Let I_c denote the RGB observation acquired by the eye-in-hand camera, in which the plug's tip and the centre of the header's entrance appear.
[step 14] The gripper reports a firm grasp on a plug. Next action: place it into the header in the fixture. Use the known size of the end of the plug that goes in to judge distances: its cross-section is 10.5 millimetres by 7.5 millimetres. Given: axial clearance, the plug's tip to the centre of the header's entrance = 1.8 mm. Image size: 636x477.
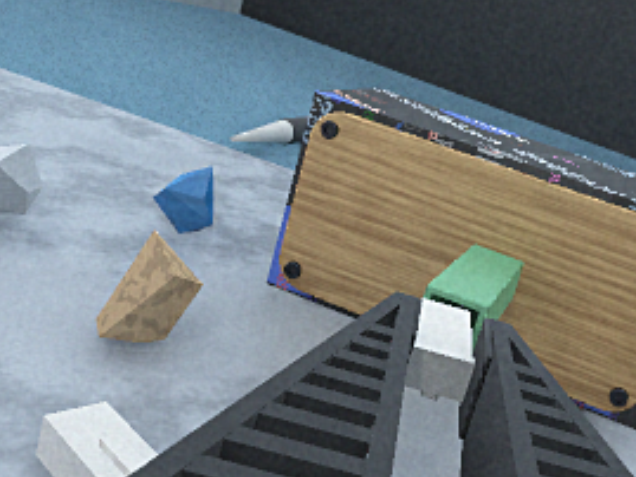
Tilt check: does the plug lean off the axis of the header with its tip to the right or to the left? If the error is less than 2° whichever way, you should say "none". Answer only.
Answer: Left

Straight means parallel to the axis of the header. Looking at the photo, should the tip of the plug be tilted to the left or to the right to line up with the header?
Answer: To the right.

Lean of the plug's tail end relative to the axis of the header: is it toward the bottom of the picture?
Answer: Yes

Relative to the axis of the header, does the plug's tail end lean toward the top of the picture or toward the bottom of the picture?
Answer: Down

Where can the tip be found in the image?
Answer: [441, 320]

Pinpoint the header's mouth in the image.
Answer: [450, 319]

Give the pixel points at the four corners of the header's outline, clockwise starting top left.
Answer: [432, 293], [479, 311], [469, 345], [421, 326]

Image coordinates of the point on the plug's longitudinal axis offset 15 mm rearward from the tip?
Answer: [439, 351]

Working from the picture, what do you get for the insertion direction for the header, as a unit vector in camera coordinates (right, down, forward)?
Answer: [0.24, -0.15, 0.96]

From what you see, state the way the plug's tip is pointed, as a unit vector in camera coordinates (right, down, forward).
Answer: [-0.01, -0.23, 0.97]

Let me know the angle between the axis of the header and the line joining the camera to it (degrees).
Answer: 24

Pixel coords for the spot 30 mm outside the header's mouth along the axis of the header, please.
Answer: [403, 371]

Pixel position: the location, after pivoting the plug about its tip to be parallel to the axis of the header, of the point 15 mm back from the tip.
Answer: [419, 344]
